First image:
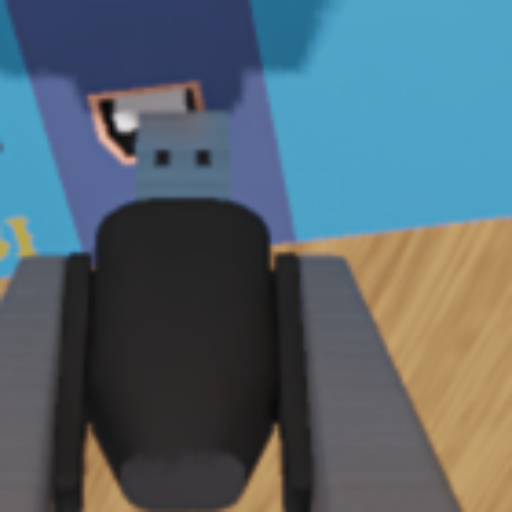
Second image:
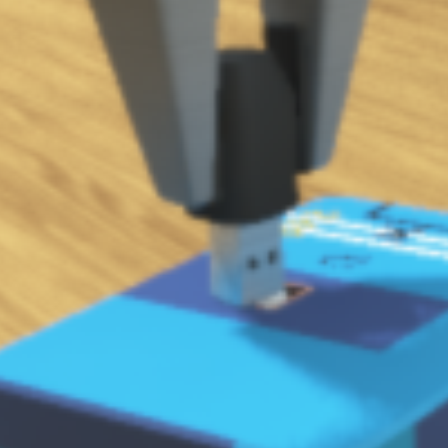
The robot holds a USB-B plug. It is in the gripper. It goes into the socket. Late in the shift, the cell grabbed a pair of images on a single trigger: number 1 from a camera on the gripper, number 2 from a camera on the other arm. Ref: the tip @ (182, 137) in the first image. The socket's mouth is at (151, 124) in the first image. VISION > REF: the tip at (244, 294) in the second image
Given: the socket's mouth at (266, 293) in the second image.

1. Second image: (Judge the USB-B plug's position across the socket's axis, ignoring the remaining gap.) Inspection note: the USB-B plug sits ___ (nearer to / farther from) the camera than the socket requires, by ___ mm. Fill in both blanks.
Nearer to, 1 mm
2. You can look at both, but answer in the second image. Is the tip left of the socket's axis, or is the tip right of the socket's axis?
Left
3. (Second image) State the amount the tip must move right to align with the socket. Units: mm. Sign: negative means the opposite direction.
+3
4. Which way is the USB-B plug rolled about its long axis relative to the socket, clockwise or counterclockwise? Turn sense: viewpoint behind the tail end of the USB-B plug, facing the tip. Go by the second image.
Clockwise
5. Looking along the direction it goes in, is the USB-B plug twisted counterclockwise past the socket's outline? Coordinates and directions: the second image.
No.
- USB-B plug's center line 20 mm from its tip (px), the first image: (182, 329)
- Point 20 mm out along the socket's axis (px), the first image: (151, 315)
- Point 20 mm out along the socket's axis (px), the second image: (260, 150)
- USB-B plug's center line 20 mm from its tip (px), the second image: (238, 151)
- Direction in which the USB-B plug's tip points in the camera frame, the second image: [0.04, 0.93, 0.38]
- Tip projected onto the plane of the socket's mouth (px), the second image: (245, 296)
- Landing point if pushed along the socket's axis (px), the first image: (182, 135)
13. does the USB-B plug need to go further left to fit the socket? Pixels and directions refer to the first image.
yes
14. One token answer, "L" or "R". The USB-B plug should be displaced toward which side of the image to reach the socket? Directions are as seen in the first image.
L
